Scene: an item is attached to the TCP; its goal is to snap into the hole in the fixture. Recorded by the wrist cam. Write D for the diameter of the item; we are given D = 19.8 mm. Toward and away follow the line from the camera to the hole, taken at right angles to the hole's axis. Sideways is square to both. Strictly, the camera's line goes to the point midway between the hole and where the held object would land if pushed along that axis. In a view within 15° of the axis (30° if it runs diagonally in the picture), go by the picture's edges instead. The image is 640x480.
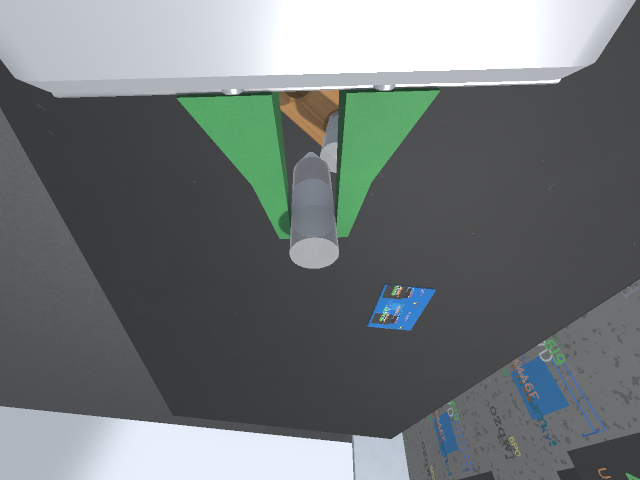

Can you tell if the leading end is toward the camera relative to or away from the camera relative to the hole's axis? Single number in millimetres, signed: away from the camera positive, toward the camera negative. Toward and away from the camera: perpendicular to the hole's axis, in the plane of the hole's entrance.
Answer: 16.8
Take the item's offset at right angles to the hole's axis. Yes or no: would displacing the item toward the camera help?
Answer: Yes
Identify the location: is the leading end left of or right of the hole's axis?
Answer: right
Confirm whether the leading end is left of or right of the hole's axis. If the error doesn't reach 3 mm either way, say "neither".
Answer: right
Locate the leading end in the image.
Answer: [311, 155]
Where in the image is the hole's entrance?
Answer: [294, 81]
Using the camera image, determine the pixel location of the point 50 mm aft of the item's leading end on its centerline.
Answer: [313, 214]
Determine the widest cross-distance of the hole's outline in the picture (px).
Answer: 37 px
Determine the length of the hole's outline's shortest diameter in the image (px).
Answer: 32 px
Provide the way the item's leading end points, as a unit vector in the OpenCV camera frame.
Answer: [-0.03, -0.74, 0.67]
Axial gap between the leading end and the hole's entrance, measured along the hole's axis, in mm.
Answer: 42.1 mm
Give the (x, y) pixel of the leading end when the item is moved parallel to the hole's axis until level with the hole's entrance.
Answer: [320, 123]
